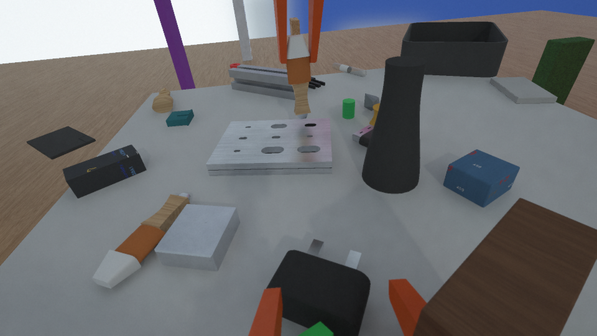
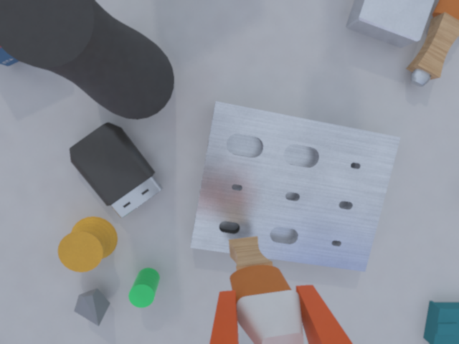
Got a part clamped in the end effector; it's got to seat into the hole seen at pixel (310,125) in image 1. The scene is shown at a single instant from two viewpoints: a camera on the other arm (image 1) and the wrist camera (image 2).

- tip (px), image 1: [302, 118]
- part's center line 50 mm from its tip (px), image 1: [298, 69]
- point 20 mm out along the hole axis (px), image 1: [309, 106]
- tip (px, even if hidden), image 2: [242, 241]
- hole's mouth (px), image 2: [229, 227]
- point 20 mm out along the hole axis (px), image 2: [232, 241]
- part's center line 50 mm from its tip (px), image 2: [261, 290]
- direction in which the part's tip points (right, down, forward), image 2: [-0.11, -0.13, 0.99]
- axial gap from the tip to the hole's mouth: 6 mm
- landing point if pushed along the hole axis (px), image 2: [240, 238]
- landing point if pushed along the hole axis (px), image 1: [303, 123]

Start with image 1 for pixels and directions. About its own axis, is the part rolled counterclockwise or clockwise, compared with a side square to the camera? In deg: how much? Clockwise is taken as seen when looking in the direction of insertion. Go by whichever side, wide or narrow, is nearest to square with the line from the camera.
Unclear from this view: somewhere between 19.0 degrees clockwise and 26.0 degrees counterclockwise. I'd look again from closer, or from another side.

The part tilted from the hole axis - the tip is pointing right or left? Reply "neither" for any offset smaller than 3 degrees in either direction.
neither

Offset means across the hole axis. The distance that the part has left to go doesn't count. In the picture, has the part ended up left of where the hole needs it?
Yes

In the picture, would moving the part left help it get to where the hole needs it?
No

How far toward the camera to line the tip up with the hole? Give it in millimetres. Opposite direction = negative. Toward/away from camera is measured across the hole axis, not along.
+6

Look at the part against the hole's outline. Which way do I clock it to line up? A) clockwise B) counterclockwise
A

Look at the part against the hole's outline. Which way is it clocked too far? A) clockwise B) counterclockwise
B

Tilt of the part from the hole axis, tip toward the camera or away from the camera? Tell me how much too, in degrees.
away, 1.1 degrees

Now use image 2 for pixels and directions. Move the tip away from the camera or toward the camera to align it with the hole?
toward

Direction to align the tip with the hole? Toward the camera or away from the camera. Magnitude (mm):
toward, 8 mm
